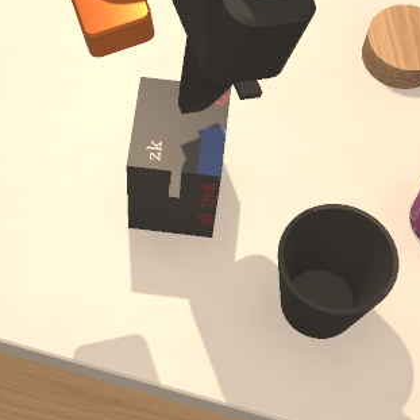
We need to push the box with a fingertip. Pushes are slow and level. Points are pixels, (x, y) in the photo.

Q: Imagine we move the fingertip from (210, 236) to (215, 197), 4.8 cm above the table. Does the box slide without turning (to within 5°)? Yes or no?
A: No
